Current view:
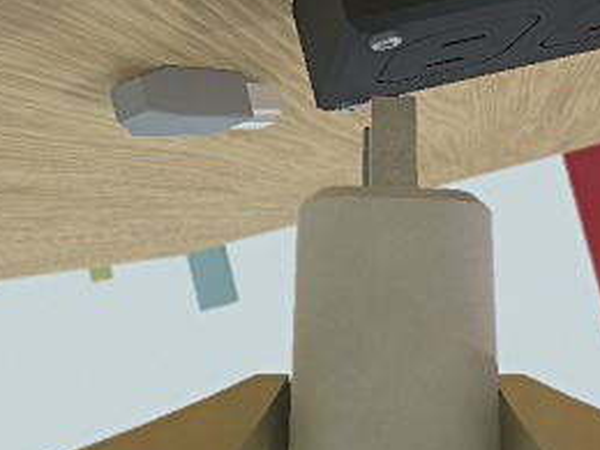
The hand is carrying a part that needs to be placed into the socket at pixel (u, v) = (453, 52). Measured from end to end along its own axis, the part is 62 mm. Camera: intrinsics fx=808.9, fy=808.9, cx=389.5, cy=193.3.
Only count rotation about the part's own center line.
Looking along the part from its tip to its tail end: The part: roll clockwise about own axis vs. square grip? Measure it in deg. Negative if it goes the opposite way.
-7
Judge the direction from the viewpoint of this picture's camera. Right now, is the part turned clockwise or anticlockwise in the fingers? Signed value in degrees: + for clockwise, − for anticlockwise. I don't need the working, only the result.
7
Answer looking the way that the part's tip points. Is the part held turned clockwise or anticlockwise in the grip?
clockwise
